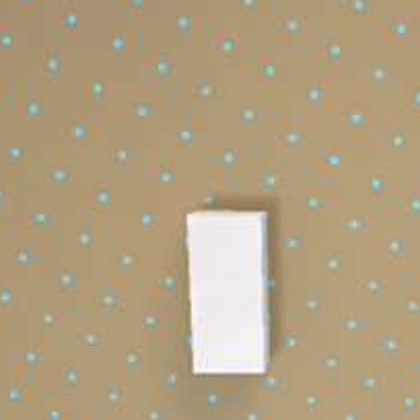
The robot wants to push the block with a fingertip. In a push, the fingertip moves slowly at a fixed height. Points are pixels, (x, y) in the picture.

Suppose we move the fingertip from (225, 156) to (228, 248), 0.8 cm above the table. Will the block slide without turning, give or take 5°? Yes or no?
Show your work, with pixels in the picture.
In the picture, it goes mostly down.
The center of mass is at (230, 291).
The push's line passes through the center of mass.
Pushing down, through the center of mass, slides it with almost no turn.
Answer: Yes
